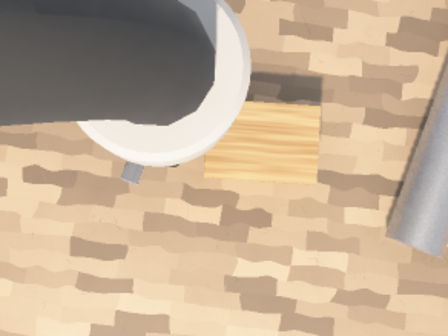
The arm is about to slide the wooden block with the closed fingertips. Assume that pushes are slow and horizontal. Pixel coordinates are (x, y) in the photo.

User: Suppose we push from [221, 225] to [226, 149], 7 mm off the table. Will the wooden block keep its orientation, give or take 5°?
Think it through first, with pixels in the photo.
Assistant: In the photo, it goes mostly up.
The center of mass is at [261, 142].
The push's line passes left of the center of mass.
Pushing up, left of the center of mass, turns it clockwise.
Answer: No.
